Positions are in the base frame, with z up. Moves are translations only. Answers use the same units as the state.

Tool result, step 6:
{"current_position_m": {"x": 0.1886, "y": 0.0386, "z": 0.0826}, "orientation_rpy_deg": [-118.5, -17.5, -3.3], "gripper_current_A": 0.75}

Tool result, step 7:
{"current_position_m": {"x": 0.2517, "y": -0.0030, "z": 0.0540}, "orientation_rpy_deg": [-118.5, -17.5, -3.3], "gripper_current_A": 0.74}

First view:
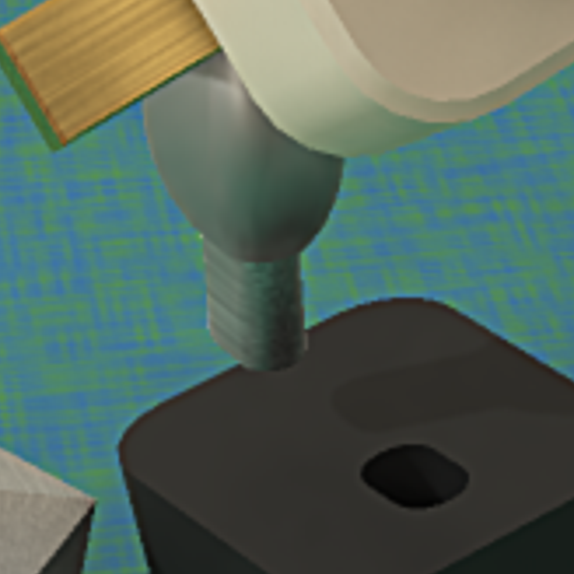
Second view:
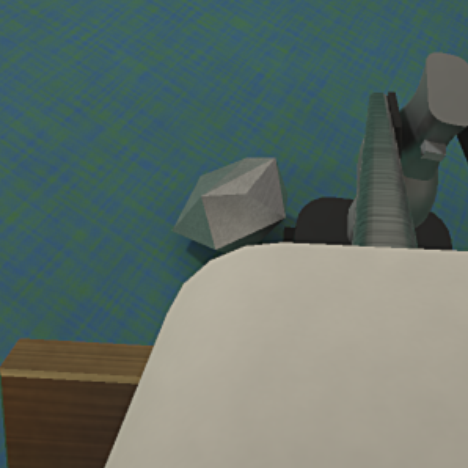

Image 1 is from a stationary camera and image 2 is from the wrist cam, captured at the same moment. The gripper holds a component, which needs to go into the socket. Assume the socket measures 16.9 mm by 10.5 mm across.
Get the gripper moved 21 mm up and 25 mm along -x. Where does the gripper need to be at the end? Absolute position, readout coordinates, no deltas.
{"x": 0.2267, "y": -0.0030, "z": 0.0750}

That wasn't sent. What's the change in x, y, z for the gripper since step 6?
{"x": 0.0631, "y": -0.0416, "z": -0.0286}
